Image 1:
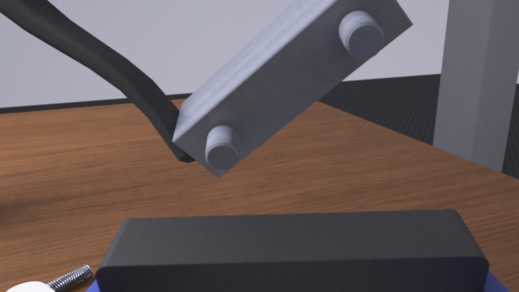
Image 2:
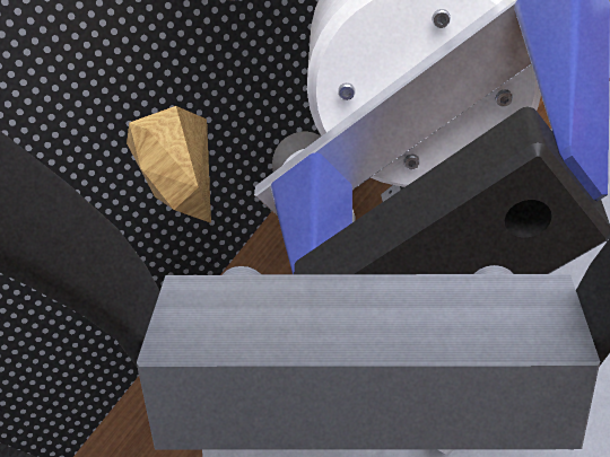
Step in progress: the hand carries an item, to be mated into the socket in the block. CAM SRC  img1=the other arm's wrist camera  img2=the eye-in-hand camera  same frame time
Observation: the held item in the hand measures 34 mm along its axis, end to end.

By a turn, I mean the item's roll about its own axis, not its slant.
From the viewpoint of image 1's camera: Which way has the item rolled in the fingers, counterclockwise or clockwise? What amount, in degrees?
0 degrees
